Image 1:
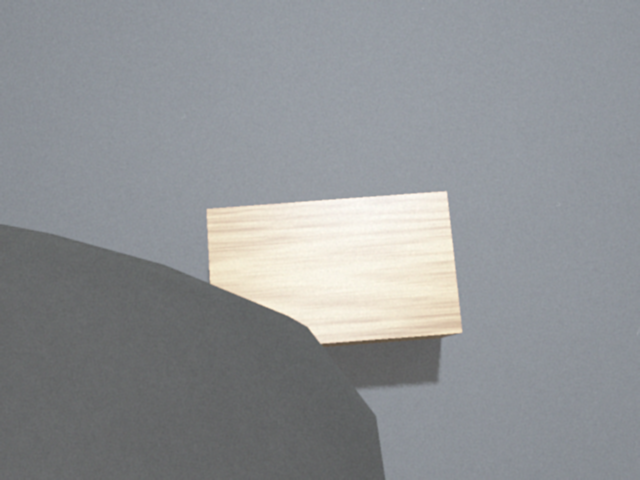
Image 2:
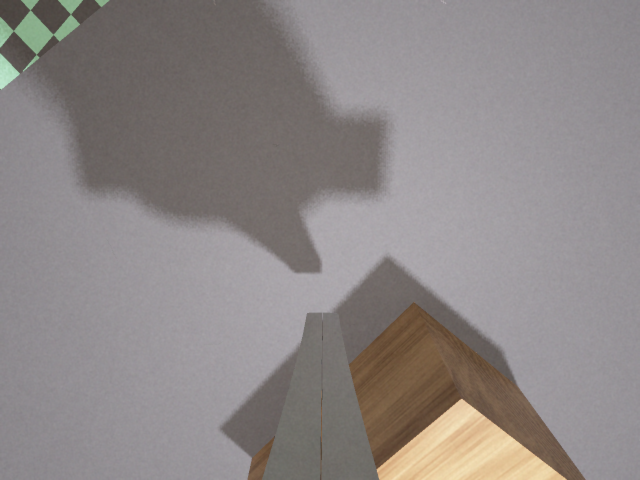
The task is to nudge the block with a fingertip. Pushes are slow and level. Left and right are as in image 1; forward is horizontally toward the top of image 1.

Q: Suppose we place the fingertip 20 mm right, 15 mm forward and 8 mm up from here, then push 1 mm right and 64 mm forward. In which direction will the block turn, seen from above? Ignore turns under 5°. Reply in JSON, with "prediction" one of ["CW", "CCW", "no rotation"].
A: {"prediction": "CW"}
